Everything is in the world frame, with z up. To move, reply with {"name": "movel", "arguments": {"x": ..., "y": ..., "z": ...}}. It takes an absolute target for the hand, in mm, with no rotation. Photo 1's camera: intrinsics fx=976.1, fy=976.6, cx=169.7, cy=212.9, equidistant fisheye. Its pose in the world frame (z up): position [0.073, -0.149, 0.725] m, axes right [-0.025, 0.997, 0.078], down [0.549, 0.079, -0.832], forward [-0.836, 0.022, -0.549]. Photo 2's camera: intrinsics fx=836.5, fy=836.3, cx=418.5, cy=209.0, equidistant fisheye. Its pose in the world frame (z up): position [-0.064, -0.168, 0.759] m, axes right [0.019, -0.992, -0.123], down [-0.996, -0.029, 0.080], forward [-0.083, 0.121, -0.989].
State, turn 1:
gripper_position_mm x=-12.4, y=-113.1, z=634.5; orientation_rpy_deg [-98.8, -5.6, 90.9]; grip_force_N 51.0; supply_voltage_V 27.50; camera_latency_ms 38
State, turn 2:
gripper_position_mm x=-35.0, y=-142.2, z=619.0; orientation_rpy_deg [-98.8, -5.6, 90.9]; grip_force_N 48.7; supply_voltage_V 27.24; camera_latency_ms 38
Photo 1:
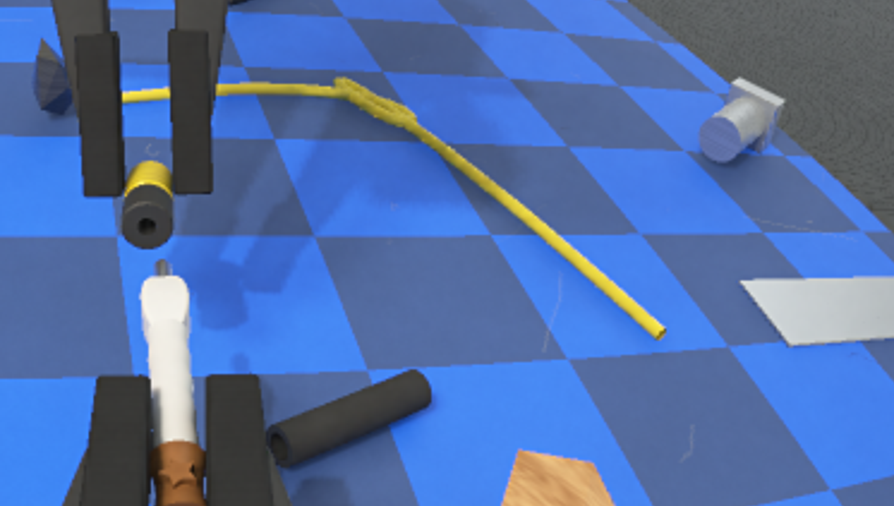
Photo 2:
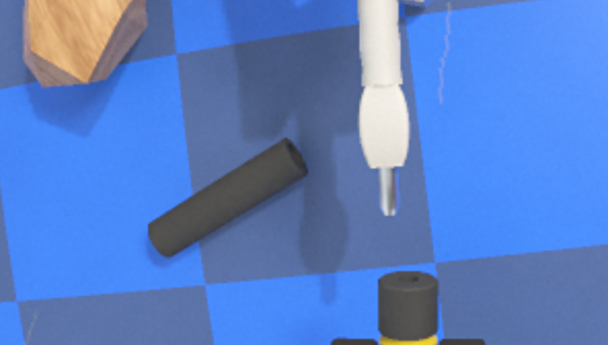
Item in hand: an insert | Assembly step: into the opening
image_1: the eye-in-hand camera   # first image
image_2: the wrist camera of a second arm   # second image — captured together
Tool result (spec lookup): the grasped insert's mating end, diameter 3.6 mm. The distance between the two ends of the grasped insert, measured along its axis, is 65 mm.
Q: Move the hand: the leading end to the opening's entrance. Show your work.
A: Now at x=-35.0, y=-142.2, z=619.0
Move by x=-11.2, y=-3.4, z=0.5
x: -35.0 - 11.2 = -46.2
y: -142.2 - 3.4 = -145.6
z: 619.0 + 0.5 = 619.5
Answer: {"name": "movel", "arguments": {"x": -46.2, "y": -145.6, "z": 619.5}}
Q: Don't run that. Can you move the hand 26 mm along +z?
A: {"name": "movel", "arguments": {"x": -35.0, "y": -142.2, "z": 645.0}}
